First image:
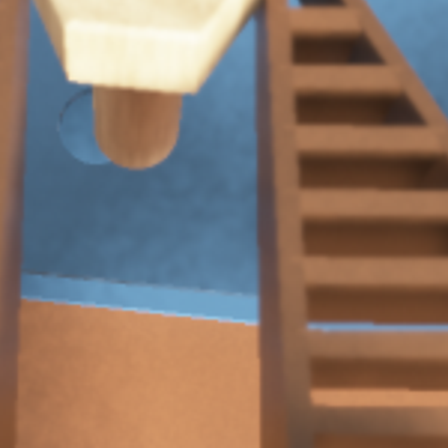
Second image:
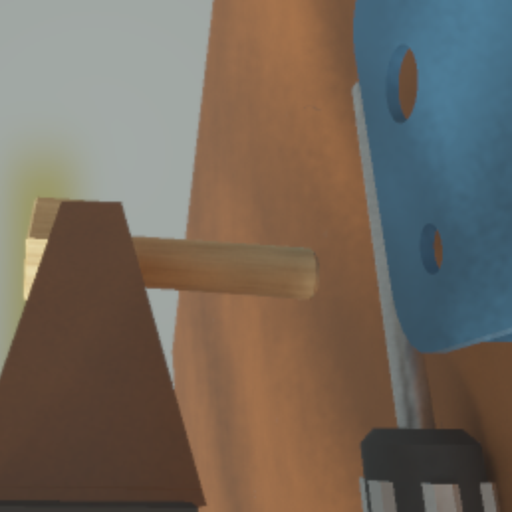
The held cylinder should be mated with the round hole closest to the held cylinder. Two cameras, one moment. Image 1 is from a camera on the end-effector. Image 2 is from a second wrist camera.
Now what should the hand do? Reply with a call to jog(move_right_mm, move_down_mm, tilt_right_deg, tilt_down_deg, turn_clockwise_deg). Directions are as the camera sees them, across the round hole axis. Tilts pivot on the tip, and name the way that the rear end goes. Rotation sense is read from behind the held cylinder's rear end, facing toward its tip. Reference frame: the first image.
jog(-4.5, -6.2, -1, 4, 0)
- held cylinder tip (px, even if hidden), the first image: (136, 129)
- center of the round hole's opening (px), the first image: (97, 125)
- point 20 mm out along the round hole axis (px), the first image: (92, 75)
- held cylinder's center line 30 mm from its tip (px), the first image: (141, 14)
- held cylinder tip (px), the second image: (314, 274)
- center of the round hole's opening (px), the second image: (430, 248)
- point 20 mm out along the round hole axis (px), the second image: (315, 248)
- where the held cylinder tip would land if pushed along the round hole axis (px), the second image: (449, 274)
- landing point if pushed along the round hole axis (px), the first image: (136, 179)
